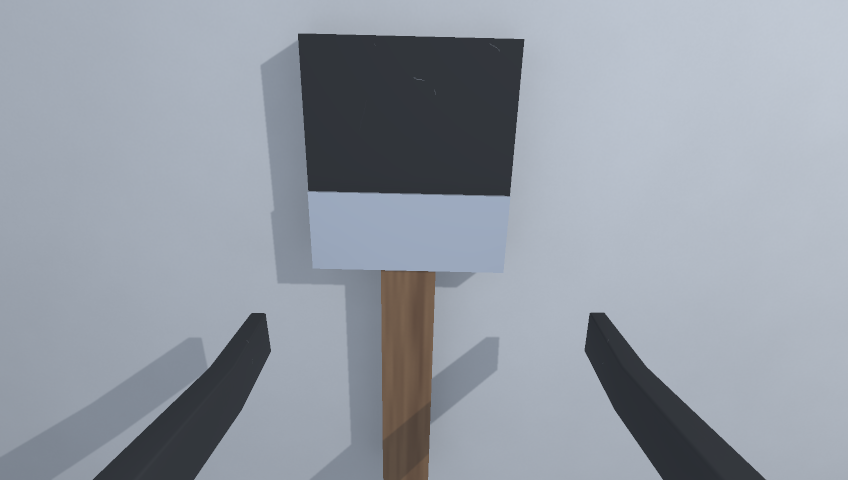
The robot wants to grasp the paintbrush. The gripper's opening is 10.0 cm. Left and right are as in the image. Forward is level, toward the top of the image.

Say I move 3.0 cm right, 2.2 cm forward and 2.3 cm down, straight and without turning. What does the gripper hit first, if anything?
The paintbrush

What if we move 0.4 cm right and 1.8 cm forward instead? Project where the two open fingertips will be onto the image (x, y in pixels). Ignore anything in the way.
(273, 282) and (606, 281)

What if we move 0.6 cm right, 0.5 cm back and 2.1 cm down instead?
(303, 312) and (582, 311)

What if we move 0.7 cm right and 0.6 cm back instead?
(291, 349) and (605, 349)

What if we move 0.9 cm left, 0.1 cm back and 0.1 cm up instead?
(240, 337) and (560, 337)
